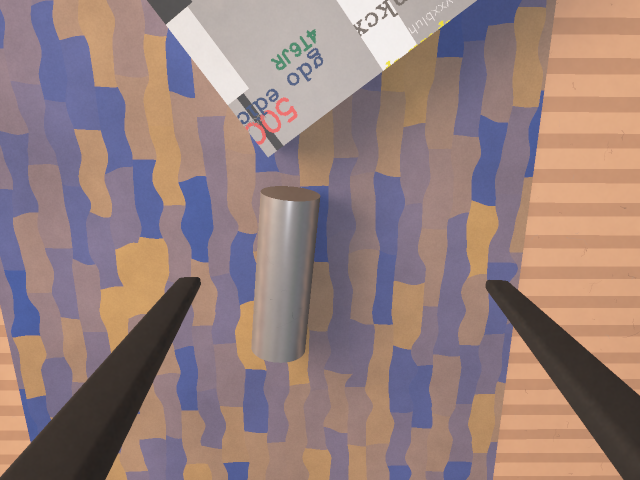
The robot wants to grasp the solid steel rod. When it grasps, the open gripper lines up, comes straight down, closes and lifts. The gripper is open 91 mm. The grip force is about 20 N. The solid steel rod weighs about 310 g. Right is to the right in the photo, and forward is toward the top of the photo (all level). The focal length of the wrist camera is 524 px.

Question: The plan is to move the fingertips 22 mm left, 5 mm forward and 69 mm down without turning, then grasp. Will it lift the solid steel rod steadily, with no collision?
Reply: Yes.

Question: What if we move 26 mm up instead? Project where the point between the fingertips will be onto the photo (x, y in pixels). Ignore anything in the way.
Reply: [348, 322]

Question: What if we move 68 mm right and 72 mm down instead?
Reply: [485, 218]

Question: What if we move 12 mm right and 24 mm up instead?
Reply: [392, 317]

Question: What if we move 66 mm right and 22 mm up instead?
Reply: [584, 313]
